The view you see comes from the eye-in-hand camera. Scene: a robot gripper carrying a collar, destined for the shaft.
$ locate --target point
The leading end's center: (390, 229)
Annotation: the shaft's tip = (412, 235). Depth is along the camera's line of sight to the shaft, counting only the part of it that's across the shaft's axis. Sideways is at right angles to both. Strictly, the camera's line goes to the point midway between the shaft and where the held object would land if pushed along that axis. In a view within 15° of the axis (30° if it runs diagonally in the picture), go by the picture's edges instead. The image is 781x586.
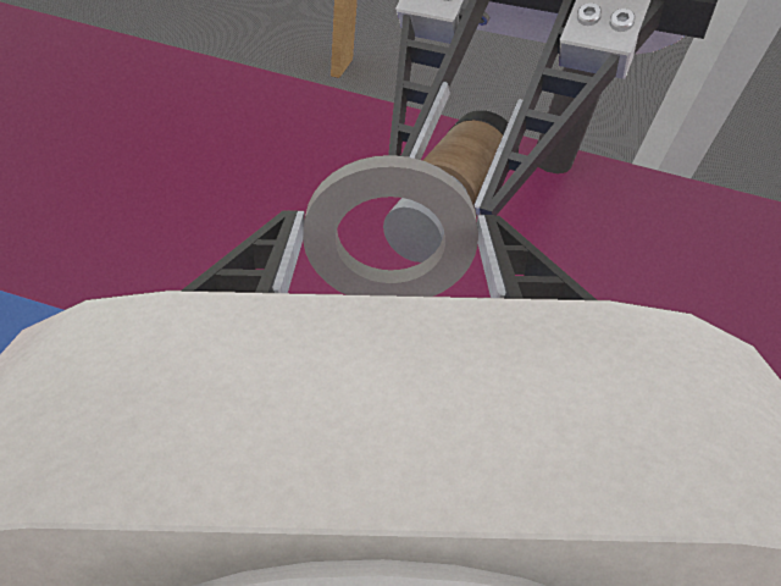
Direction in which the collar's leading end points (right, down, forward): [0.01, -0.69, 0.73]
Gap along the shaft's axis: 10 mm
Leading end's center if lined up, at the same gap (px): (393, 259)
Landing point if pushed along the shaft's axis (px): (410, 206)

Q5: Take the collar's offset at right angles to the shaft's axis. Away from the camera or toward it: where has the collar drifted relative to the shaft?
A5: Toward it

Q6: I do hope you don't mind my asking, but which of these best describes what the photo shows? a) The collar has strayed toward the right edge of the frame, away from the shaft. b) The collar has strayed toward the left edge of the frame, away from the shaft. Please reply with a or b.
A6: b
